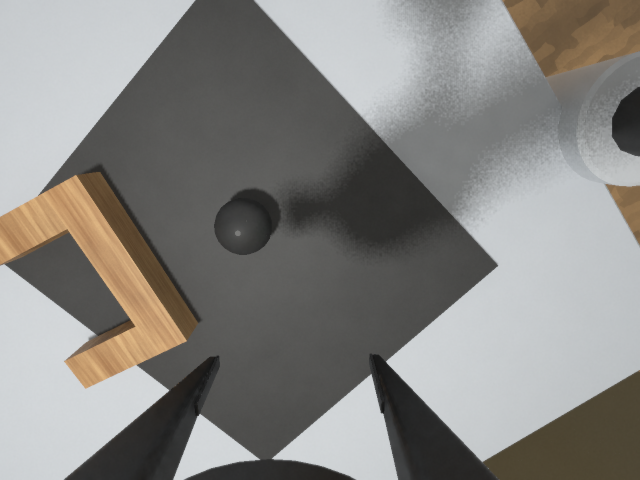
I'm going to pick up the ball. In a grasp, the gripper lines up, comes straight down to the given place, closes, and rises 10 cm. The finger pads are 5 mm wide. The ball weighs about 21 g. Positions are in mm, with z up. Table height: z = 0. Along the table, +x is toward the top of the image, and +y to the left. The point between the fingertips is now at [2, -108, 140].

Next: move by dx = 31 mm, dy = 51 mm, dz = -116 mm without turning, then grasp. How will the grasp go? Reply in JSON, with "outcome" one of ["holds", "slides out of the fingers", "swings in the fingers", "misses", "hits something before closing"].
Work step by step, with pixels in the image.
Open fingertips: [186, 228] and [276, 227]
Their height above the table: 24 mm
Way in: clear.
The fingers overlap it by 17 mm from their tips.
Width at the pads: 39 mm
Once gripped, the pads press on it about 10° from head-on.
Weight: about 21 g
Center of mass: [243, 226], 1 mm horizontally from the middle of where it's gripped
The pads can hold that.
Answer: {"outcome": "holds"}
